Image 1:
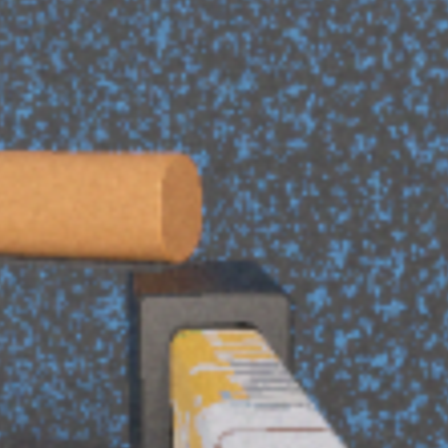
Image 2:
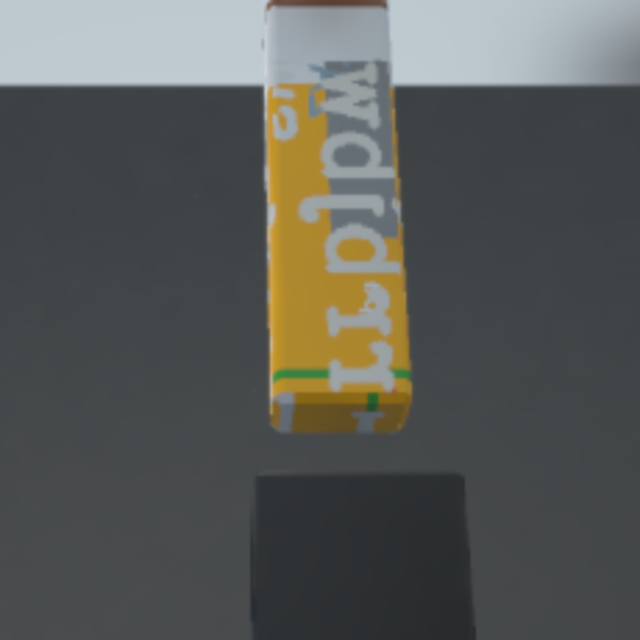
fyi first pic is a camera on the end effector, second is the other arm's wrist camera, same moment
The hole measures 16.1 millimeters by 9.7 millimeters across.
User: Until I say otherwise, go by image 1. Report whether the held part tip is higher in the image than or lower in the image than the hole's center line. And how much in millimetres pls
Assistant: Higher, 1 mm

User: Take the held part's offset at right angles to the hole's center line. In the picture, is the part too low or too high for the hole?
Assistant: It's too high in the picture.
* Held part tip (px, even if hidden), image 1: x=217, y=407
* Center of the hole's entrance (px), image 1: x=215, y=400
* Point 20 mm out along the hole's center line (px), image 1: x=232, y=435
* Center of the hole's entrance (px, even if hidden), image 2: x=352, y=501
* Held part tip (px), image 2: x=340, y=418
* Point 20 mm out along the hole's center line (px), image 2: x=346, y=345
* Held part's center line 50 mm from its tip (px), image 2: x=326, y=65
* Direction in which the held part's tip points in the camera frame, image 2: [0.00, 0.93, -0.36]
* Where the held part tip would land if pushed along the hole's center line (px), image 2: x=343, y=499
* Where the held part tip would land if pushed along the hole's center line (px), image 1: x=210, y=390
